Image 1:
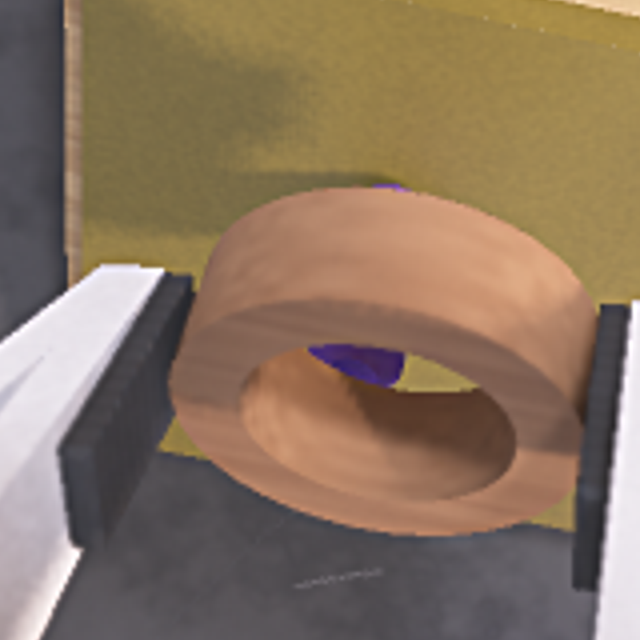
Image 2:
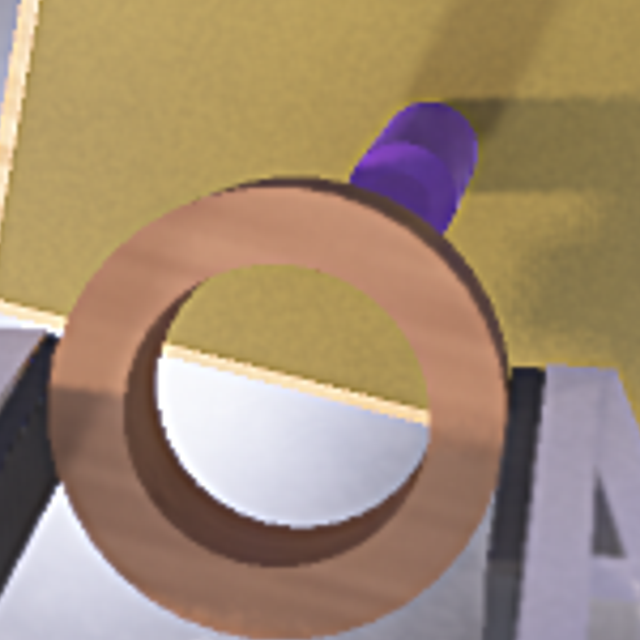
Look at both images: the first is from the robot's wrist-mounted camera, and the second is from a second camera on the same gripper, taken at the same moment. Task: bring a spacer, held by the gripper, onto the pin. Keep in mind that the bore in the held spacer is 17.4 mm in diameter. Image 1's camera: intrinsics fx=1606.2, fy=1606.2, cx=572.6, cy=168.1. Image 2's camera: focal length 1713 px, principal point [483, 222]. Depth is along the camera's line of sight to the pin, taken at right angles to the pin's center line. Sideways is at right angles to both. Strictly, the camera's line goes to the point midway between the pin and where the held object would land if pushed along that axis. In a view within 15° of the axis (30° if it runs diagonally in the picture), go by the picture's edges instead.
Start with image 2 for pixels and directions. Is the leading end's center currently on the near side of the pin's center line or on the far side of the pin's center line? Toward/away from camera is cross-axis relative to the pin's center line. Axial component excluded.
far side

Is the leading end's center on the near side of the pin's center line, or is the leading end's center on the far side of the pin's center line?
far side

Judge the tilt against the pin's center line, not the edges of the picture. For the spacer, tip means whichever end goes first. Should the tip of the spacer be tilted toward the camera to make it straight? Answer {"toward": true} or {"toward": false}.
{"toward": true}

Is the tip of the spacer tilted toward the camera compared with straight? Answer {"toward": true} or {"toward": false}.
{"toward": false}
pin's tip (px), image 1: [351, 377]
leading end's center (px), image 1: [403, 316]
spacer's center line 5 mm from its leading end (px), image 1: [388, 379]
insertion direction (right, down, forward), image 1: [0.09, -0.64, 0.76]
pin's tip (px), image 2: [398, 203]
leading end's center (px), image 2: [298, 387]
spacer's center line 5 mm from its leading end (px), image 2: [286, 404]
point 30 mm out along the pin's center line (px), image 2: [311, 351]
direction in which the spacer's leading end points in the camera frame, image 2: [0.04, -0.10, 0.99]
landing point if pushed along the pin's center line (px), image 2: [311, 365]
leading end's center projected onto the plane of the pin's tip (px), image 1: [414, 271]
